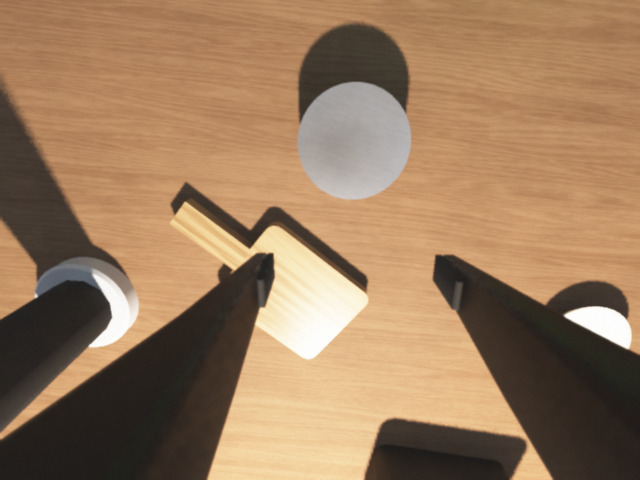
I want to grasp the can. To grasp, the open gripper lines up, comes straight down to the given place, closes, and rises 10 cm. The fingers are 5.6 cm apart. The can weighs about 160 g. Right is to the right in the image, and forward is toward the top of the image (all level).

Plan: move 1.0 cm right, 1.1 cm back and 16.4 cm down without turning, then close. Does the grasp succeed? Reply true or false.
false

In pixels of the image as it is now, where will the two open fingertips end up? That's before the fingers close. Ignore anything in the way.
(316, 197) and (385, 198)

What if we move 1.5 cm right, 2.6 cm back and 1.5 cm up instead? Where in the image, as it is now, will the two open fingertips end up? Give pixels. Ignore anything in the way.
(316, 354) and (484, 356)

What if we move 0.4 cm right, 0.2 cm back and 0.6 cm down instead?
(287, 264) and (438, 266)
